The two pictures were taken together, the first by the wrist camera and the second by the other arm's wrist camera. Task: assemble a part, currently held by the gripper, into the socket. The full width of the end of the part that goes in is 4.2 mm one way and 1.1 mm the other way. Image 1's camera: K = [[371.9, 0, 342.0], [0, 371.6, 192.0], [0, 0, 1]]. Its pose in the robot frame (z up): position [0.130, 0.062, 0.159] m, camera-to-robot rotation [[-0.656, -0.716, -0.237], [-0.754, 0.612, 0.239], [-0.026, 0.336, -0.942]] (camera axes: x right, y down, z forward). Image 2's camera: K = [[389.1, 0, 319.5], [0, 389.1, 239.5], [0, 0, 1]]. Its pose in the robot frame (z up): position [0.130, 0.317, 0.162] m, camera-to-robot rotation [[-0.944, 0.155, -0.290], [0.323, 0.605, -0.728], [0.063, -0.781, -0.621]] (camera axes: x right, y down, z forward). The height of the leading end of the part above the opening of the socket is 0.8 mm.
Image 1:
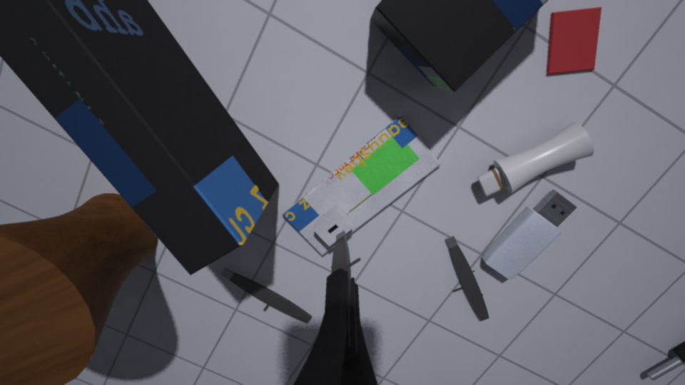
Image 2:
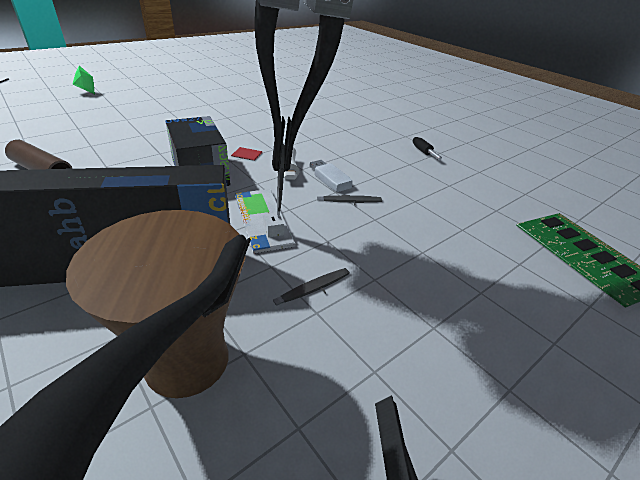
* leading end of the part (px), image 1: (340, 233)
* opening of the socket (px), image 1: (332, 228)
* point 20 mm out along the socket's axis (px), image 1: (330, 251)
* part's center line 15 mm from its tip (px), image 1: (340, 251)
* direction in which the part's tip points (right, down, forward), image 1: [-0.01, -0.38, 0.93]
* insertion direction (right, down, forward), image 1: [0.03, -0.34, 0.94]
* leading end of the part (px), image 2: (278, 216)
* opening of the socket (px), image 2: (273, 218)
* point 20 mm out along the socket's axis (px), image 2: (272, 192)
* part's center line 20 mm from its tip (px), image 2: (279, 189)
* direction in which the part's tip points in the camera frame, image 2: [-0.12, 0.79, 0.61]
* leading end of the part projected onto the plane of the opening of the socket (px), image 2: (278, 217)
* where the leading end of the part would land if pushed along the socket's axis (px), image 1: (340, 232)

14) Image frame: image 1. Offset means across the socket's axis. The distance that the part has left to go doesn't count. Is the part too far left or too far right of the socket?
right

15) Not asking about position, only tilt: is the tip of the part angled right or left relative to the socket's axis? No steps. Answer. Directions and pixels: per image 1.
left

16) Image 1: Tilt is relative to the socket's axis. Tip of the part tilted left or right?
Left

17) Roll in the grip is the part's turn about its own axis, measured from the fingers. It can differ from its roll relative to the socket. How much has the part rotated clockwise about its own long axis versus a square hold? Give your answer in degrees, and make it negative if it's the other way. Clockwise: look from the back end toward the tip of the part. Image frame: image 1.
0

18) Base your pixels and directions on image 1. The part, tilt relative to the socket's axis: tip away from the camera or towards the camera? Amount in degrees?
2 degrees towards

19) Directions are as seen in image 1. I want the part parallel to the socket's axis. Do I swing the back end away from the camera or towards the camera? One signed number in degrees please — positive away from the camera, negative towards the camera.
-2

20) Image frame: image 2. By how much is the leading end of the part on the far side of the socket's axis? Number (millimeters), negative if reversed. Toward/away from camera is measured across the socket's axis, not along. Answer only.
2
